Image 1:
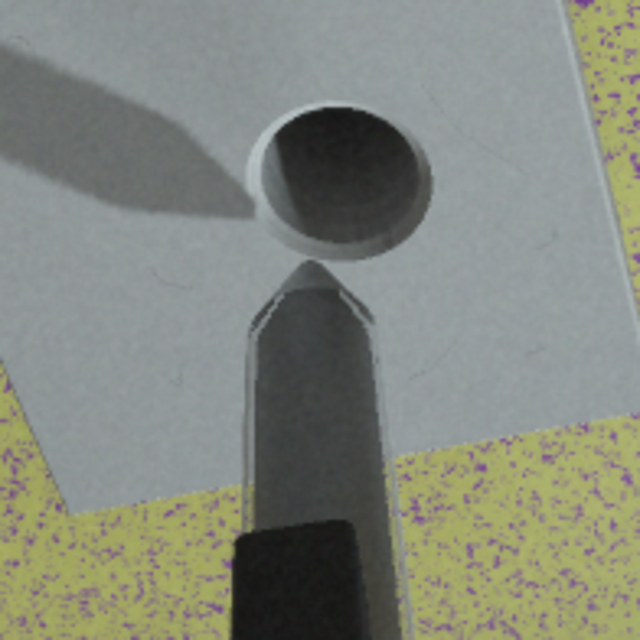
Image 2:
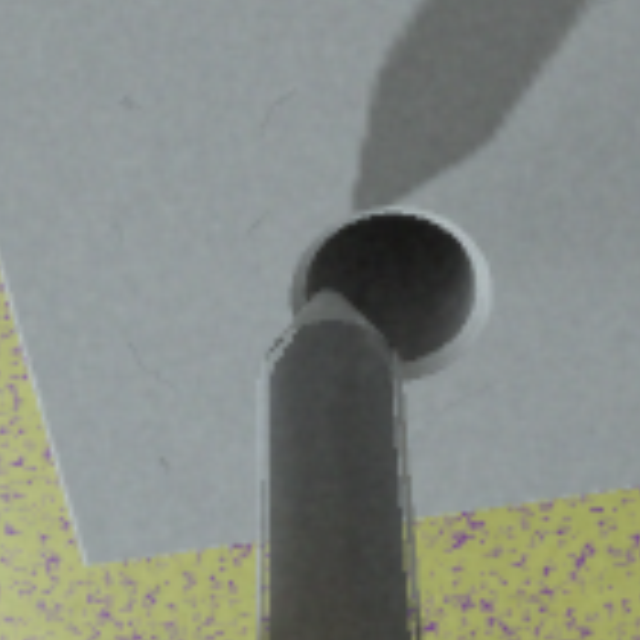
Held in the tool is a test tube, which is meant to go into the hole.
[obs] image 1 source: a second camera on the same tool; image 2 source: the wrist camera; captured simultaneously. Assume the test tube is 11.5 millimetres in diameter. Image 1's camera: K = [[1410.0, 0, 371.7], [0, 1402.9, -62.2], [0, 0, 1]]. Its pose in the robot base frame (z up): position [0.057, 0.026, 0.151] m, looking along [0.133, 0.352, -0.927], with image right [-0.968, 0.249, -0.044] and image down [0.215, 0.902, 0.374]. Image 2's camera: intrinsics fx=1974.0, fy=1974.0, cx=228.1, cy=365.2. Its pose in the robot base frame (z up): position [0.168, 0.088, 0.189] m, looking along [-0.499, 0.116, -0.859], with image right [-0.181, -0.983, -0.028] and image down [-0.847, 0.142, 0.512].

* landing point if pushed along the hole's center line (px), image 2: x=327, y=269
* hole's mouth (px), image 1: x=338, y=183
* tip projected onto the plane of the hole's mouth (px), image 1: x=315, y=235
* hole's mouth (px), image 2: x=391, y=297
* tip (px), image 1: x=310, y=273
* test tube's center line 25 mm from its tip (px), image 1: x=318, y=463
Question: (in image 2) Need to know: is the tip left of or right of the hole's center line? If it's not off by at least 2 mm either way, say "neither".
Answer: left
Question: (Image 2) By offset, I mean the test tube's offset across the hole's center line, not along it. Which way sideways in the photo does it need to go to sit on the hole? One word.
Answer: right
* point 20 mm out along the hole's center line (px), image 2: x=401, y=418
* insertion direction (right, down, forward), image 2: [0.03, -0.51, 0.86]
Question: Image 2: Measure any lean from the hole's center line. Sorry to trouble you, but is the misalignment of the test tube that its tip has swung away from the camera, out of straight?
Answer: No
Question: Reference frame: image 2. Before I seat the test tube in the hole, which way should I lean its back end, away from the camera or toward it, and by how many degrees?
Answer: Toward the camera, by 6 degrees.
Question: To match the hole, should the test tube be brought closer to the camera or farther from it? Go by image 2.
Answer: Farther
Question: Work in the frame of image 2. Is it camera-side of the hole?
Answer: Yes.
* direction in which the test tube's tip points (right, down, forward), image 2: [0.02, -0.60, 0.80]
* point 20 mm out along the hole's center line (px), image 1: x=322, y=313
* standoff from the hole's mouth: 0.62 cm
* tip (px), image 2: x=328, y=303
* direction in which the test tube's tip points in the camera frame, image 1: [-0.07, -0.36, 0.93]
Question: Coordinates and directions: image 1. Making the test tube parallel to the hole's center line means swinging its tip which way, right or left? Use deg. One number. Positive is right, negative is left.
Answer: +6
